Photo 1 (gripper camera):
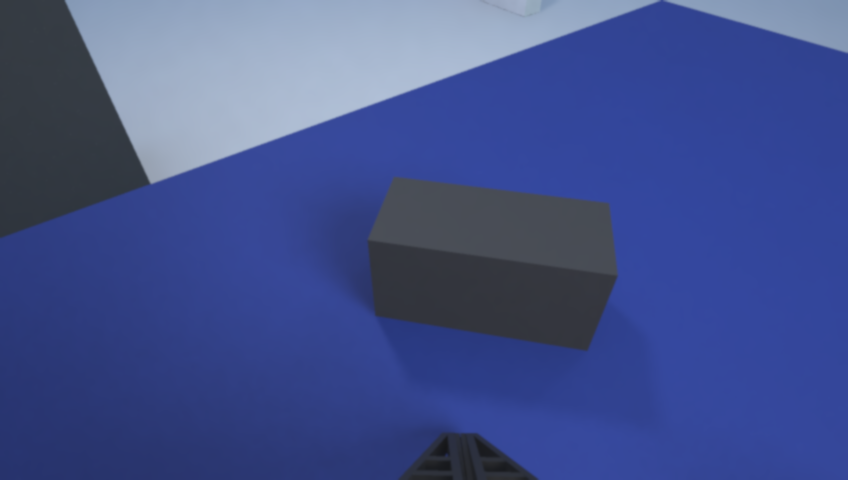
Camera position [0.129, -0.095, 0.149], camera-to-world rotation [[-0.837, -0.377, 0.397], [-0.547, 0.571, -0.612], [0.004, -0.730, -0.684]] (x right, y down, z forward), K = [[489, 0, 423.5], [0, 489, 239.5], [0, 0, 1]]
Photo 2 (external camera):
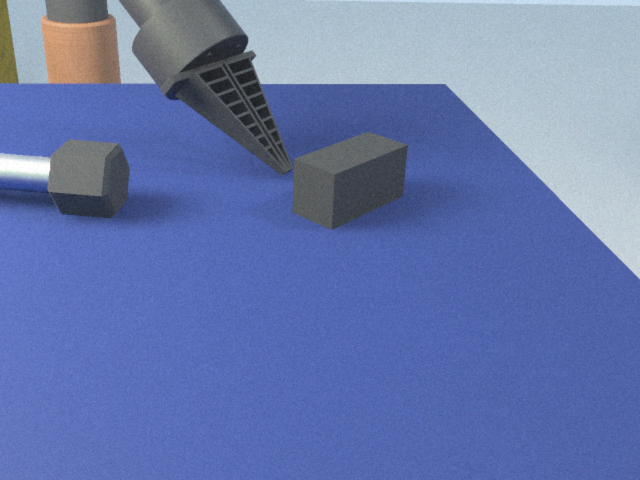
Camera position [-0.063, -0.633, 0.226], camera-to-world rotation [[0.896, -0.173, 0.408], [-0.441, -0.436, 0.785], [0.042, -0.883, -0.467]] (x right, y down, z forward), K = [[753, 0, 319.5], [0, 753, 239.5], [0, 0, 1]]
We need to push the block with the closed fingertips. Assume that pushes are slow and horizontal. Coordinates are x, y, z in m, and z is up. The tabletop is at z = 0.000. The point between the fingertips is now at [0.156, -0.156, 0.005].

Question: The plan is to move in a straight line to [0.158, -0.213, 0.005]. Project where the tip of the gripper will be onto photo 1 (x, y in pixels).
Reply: [530, 310]

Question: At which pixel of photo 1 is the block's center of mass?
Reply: [488, 261]

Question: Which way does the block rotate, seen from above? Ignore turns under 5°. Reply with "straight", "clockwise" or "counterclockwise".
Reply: counterclockwise
